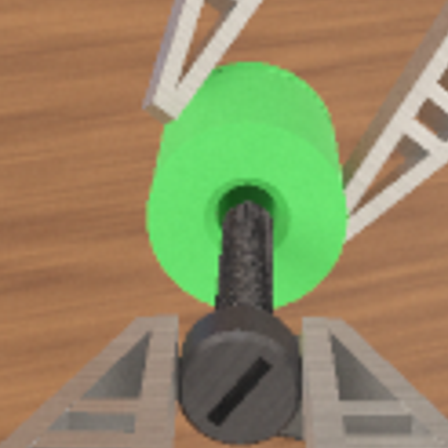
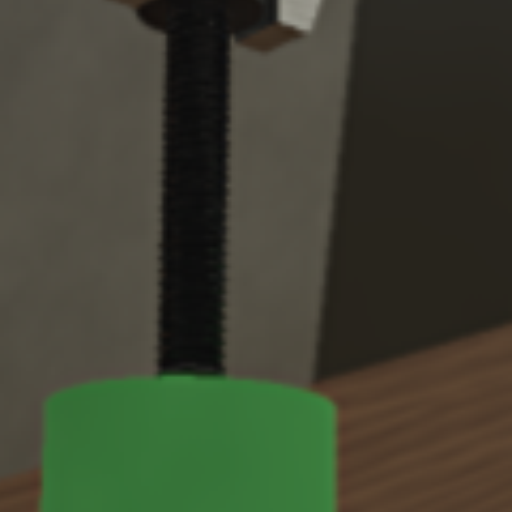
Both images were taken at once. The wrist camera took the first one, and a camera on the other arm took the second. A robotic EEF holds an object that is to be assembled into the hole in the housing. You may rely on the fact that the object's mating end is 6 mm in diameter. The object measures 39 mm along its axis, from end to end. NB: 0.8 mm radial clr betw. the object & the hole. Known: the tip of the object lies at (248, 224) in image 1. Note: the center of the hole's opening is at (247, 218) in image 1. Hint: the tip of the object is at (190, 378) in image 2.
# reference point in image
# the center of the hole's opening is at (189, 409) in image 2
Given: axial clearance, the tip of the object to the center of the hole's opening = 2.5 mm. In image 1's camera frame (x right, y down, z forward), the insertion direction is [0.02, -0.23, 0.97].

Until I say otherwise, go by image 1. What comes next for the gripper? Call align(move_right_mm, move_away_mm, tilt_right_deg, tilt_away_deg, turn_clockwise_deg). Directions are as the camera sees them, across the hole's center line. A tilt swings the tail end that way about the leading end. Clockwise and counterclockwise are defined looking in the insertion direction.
align(-0.1, 0.2, 1, -1, 0)
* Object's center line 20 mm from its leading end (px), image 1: (244, 299)
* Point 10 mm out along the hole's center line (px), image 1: (246, 251)
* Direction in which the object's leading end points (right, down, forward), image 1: [0.04, -0.24, 0.97]
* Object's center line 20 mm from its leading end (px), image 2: (195, 152)
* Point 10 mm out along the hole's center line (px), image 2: (191, 292)
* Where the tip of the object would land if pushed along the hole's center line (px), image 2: (190, 408)
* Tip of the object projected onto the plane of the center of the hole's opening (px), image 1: (248, 217)
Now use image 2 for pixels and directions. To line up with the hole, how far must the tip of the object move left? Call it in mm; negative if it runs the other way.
0.0
